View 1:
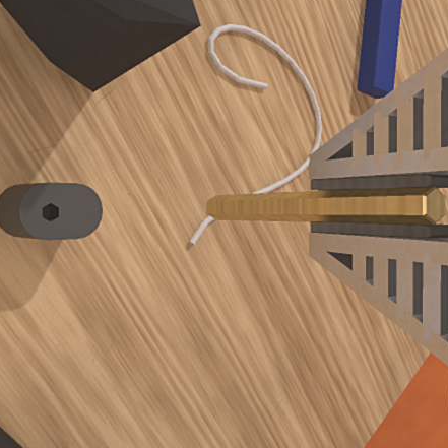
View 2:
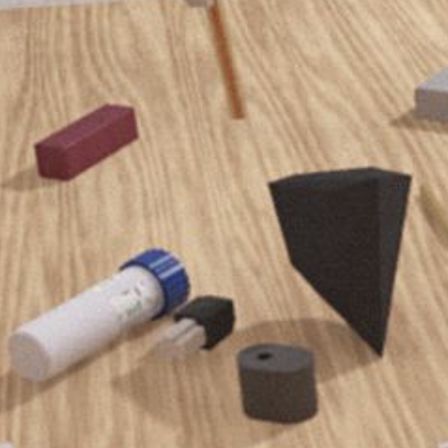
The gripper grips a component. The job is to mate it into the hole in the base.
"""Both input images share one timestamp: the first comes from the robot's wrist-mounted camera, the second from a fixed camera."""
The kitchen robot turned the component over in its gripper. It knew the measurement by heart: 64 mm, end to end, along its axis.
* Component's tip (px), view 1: (215, 207)
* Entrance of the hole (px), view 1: (50, 212)
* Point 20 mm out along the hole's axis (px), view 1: (78, 213)
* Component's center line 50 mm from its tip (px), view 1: (368, 206)
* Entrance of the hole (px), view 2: (264, 356)
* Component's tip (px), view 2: (239, 117)
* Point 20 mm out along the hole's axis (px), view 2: (258, 305)
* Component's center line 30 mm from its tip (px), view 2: (218, 27)
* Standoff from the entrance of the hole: 87.9 mm
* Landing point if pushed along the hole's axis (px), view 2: (266, 353)
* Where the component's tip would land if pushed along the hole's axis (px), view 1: (50, 206)
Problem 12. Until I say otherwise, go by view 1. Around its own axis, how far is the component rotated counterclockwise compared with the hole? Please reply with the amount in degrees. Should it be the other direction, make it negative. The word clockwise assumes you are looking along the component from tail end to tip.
0
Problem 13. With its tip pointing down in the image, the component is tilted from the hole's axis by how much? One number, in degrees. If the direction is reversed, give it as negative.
0
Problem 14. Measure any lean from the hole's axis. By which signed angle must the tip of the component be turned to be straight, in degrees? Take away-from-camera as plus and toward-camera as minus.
-8°
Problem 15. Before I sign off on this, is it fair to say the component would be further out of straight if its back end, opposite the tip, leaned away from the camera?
No
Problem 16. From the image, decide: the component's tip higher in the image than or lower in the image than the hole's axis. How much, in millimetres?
Higher, 2.0 mm
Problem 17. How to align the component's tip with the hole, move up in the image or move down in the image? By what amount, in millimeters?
Down, 2.0 mm
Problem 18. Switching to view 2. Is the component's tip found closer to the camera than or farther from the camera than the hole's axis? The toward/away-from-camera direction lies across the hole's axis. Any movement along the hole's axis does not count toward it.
Farther
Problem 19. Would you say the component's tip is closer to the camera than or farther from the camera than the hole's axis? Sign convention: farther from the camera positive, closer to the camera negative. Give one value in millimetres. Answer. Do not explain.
+1.8
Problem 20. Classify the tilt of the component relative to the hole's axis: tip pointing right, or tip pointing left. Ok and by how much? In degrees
Right, 7°
